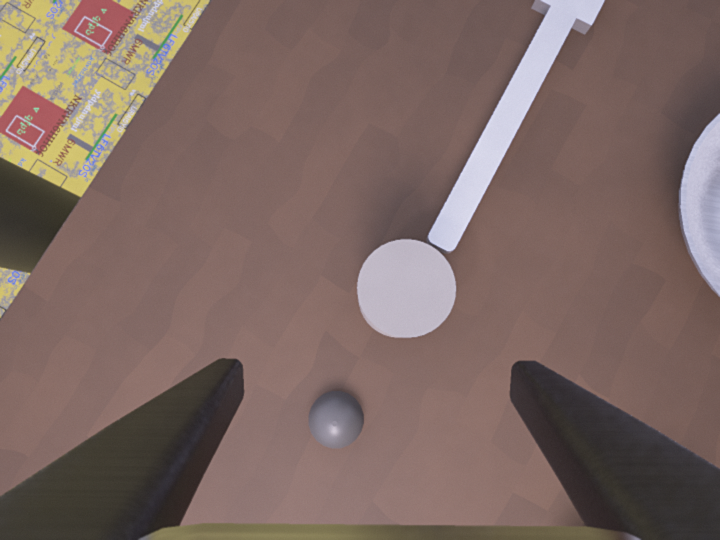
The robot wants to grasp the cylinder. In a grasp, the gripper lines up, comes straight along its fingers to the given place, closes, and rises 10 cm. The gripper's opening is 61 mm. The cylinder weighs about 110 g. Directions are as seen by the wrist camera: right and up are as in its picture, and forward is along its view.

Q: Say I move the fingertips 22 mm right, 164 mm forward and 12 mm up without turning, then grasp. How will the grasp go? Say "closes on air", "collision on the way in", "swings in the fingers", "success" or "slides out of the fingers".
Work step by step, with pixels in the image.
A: Open fingertips: [351, 293] and [464, 294]
Their height above the table: 45 mm
Way in: clear.
The fingers overlap it by 20 mm from their tips.
Width at the pads: 49 mm
Once gripped, the pads press on it head-on.
Weight: about 110 g
Center of mass: [402, 292]
The pads can hold that.
Answer: success
